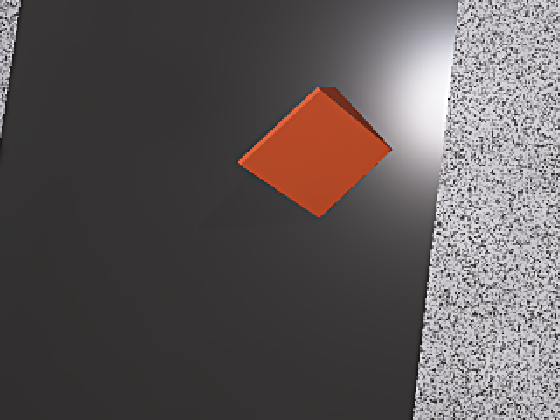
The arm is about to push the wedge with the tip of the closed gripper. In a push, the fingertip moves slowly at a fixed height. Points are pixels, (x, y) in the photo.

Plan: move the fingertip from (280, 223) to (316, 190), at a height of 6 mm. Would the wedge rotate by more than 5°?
Yes.
